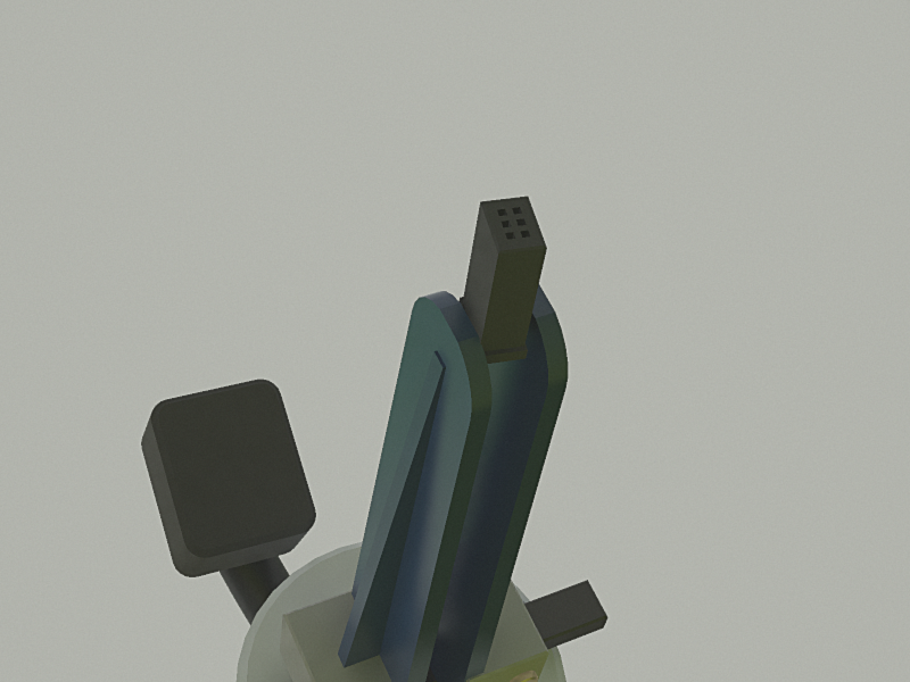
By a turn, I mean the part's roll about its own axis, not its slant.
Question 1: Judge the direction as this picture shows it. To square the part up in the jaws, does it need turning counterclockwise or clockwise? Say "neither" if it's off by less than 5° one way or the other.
counterclockwise
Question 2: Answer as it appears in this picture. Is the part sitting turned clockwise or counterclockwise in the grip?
clockwise
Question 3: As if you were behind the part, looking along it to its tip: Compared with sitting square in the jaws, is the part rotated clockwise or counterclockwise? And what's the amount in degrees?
11° counterclockwise
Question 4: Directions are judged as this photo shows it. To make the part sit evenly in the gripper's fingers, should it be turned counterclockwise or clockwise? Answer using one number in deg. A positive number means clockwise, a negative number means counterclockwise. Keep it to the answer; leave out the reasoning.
-11
